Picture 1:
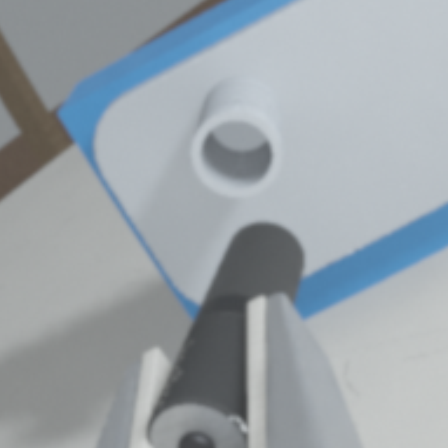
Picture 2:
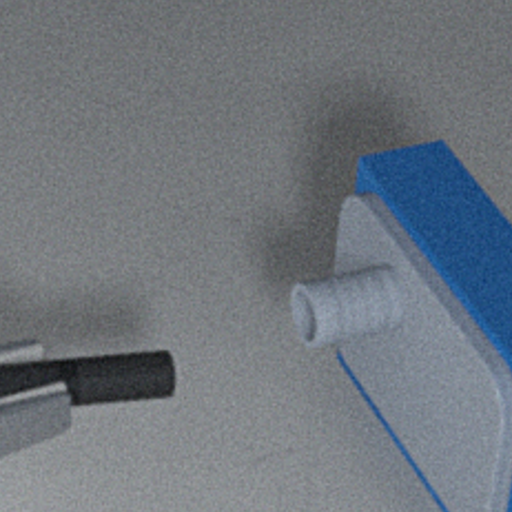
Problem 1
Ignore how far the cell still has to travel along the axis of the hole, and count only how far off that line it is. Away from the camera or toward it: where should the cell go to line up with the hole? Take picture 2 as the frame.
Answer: Toward it

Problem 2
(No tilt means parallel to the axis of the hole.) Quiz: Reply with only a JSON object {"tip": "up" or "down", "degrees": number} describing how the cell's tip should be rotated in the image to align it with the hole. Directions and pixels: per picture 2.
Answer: {"tip": "up", "degrees": 7.4}

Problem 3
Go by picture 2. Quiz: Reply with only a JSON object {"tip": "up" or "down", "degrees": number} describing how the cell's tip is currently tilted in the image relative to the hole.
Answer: {"tip": "down", "degrees": 7.4}

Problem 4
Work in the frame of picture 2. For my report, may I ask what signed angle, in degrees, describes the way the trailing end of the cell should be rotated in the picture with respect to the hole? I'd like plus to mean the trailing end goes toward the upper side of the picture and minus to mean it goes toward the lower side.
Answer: -7.4°

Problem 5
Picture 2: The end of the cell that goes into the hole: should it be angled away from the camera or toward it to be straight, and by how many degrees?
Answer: Away from the camera, 2.8°

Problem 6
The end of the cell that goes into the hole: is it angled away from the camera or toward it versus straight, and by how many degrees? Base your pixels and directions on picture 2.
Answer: Toward the camera, 2.8°

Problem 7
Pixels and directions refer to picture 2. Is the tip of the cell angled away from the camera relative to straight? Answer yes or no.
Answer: no

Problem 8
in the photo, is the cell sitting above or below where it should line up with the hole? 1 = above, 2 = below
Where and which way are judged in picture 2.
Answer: 2

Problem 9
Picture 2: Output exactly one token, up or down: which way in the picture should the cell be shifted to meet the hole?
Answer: up
